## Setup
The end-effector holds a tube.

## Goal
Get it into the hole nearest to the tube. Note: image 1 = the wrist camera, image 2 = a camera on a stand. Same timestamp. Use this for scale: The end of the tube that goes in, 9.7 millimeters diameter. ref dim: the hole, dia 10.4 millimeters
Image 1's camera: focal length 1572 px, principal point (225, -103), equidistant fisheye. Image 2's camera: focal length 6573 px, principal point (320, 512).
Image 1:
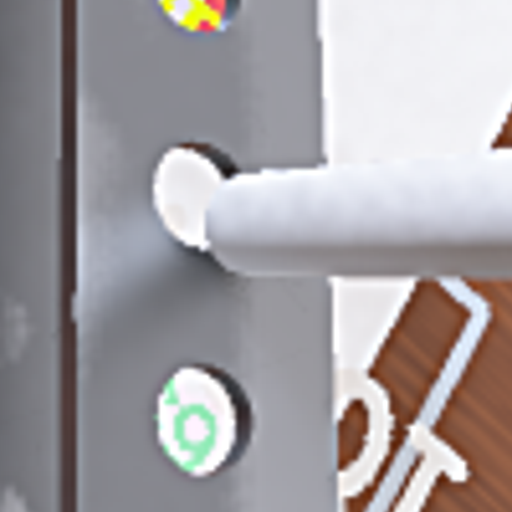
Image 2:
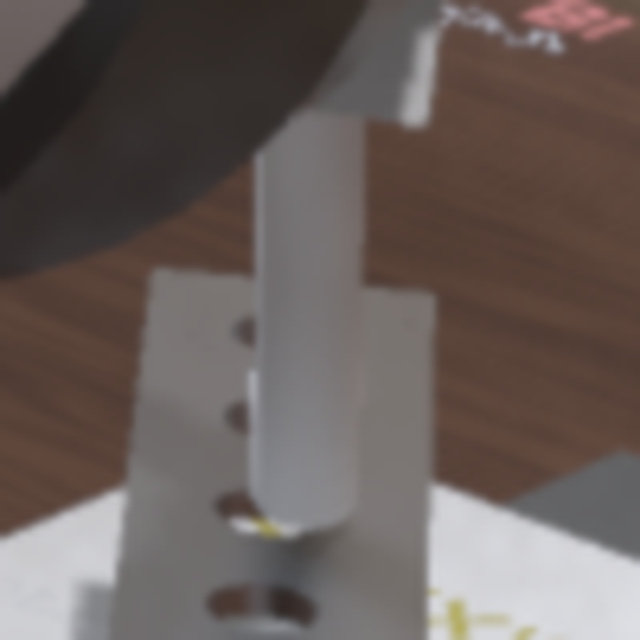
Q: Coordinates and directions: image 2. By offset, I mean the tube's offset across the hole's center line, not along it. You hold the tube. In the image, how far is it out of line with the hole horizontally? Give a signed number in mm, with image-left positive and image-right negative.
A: -3.3 mm
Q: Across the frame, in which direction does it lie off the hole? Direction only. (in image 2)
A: right
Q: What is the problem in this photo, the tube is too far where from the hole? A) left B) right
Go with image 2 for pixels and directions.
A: B
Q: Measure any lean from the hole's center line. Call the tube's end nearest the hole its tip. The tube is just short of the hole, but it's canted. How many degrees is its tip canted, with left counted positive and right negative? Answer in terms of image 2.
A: -4°
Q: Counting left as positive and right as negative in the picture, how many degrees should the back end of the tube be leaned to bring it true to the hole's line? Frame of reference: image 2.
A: -4°
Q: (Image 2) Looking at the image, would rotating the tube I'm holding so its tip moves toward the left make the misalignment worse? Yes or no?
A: No
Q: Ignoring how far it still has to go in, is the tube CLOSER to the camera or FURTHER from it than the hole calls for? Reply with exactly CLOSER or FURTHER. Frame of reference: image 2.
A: CLOSER
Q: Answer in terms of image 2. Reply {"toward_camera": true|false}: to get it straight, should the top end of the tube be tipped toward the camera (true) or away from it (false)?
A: {"toward_camera": false}
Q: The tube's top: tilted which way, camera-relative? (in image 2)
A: Toward the camera.
